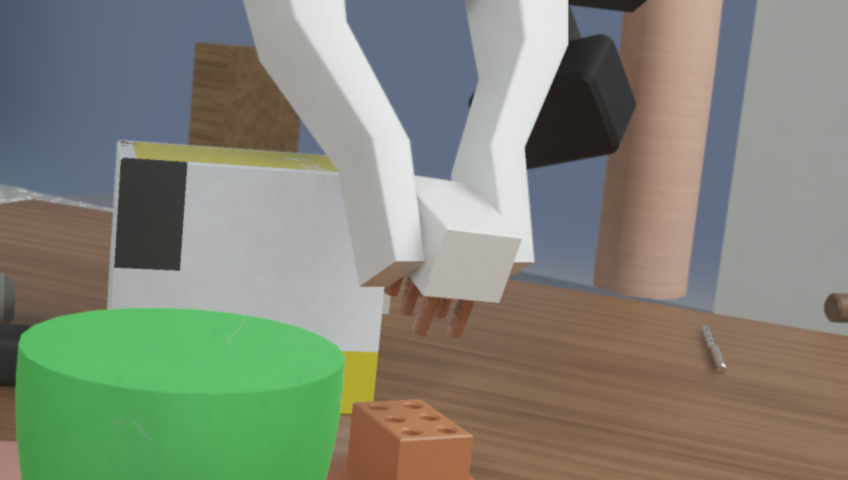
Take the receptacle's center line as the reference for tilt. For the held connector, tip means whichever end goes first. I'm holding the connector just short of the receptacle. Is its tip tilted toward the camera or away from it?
Away from the camera.
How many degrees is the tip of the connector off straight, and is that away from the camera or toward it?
12°, away from the camera
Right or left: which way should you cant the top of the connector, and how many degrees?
Left, 12 degrees
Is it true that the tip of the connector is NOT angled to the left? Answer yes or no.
no
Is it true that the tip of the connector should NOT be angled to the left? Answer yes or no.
yes
